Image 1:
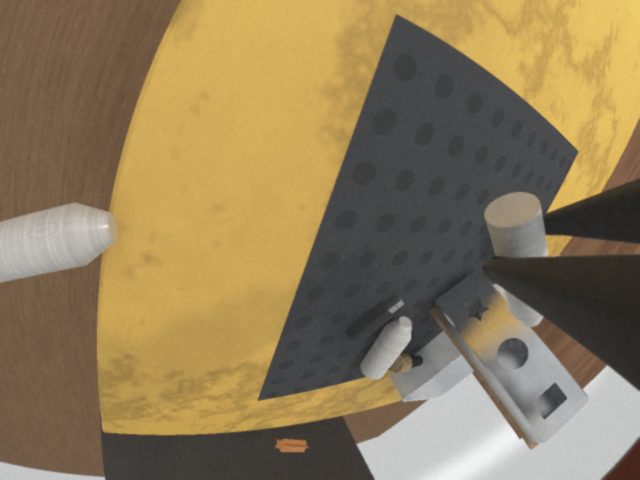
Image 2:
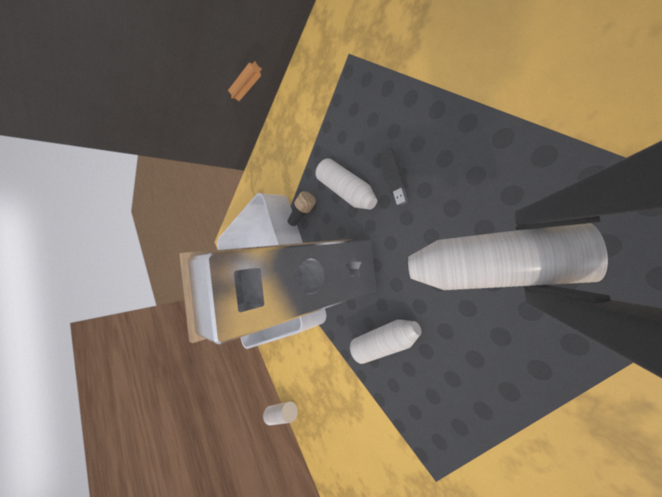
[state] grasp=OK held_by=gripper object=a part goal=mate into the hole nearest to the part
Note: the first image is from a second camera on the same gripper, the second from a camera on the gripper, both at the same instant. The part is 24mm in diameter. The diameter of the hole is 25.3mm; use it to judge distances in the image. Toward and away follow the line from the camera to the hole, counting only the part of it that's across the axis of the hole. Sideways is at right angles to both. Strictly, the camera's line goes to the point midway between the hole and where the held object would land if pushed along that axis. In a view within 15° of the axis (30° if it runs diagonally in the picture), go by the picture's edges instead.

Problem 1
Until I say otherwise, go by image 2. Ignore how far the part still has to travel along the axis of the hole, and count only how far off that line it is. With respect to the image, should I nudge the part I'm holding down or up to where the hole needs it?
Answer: down
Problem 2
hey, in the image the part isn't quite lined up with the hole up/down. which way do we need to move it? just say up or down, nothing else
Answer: down
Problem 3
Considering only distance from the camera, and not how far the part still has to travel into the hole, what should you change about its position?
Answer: Move it farther from the camera
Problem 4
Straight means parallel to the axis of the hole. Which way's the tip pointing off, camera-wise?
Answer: Toward the camera.
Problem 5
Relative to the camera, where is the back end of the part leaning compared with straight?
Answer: Away from the camera
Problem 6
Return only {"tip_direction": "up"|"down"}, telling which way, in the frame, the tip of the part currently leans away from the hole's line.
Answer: {"tip_direction": "down"}
